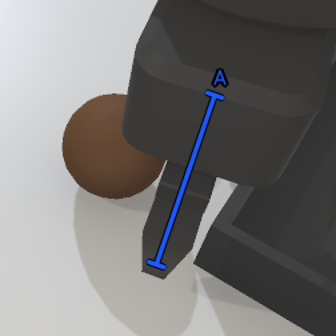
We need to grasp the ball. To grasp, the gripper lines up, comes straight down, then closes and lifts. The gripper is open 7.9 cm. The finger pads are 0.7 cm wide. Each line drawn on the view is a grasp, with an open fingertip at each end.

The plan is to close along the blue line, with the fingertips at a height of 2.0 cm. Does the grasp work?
No.
